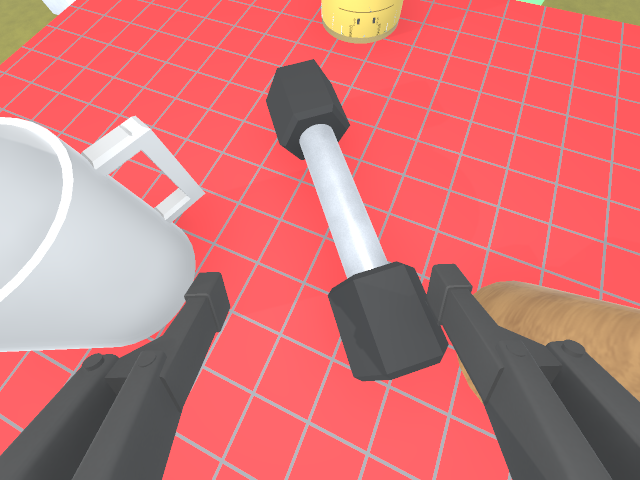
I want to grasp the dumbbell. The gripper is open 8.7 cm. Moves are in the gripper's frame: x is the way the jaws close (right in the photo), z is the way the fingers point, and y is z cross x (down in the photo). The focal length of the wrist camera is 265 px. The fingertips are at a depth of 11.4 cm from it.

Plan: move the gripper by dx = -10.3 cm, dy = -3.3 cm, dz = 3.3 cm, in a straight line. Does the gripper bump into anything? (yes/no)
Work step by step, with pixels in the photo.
Path of the gripper's tip: [326, 287] to [110, 196]
Height above the table: 5.2 cm to 5.6 cm
After 3.4 cm, a finger hits the mug at [52, 288].
Answer: yes

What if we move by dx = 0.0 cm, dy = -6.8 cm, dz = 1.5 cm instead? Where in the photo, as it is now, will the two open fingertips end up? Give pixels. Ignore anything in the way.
[198, 116] and [444, 104]

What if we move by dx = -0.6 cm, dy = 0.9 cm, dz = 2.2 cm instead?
[231, 276] and [399, 271]

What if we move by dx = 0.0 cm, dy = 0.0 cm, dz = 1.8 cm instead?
[237, 266] and [415, 260]

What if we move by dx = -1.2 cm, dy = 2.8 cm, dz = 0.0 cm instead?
[213, 336] and [392, 331]
